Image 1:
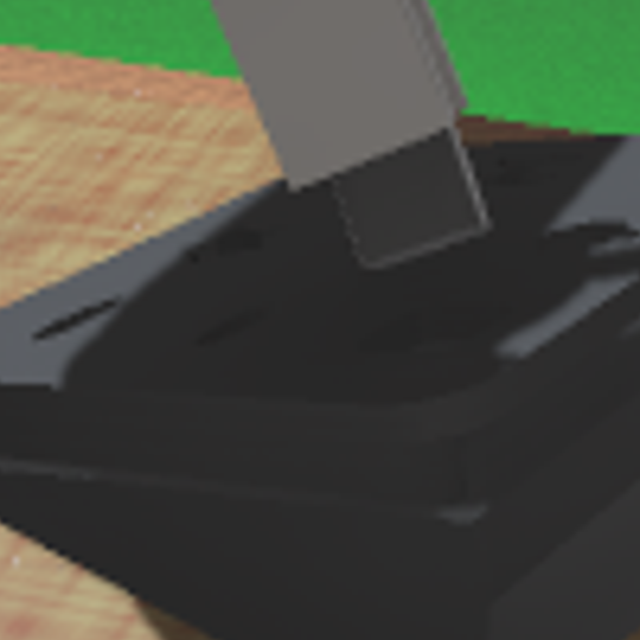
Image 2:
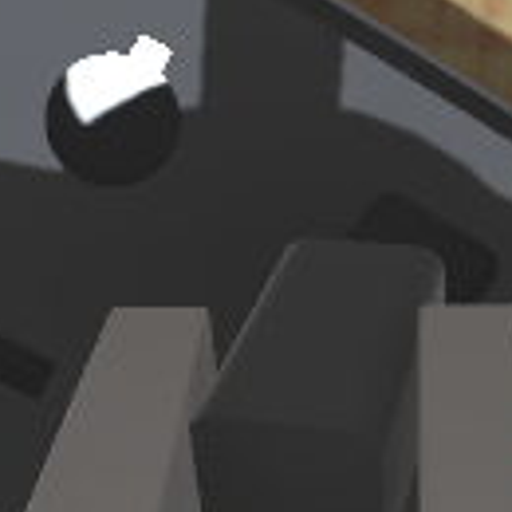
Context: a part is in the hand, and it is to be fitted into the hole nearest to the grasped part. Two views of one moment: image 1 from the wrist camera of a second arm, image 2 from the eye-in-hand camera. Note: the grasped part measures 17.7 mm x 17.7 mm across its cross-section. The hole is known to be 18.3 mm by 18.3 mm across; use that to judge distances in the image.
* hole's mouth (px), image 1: (434, 327)
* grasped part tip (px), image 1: (427, 247)
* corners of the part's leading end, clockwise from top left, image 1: (358, 266), (481, 224), (492, 229), (378, 269)
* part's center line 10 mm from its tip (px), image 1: (404, 180)
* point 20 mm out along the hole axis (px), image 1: (403, 190)
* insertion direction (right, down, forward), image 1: [0.23, 0.94, 0.24]
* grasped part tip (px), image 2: (365, 312)
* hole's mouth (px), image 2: (404, 283)
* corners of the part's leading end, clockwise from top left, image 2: (283, 236), (444, 248), (444, 385), (294, 371)
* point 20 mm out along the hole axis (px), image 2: (427, 355)
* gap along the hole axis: 10 mm
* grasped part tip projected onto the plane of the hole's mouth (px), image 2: (358, 278)
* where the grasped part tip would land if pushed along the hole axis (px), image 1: (442, 314)
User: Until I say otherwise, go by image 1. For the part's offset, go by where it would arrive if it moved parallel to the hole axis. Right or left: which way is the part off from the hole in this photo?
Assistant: It's off to the right.
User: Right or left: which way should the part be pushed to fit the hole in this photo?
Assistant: It should be pushed to the left.
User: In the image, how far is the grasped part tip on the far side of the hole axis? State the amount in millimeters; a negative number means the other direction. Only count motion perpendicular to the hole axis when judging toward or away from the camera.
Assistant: 5
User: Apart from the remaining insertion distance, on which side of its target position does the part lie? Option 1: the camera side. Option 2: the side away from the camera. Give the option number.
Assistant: 2
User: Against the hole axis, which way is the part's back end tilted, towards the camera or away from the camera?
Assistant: away
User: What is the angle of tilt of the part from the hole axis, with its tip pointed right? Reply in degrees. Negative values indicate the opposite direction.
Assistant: 6.1
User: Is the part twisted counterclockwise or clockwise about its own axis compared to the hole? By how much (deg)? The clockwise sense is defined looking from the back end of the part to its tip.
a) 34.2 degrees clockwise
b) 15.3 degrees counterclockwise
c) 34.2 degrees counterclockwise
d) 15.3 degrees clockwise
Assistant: c
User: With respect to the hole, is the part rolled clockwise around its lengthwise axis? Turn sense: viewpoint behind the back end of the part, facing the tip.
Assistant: no
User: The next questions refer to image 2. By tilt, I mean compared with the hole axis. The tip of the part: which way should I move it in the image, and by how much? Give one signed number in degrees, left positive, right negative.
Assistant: 19.2°
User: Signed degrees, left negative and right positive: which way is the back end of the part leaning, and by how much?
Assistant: -19.2°
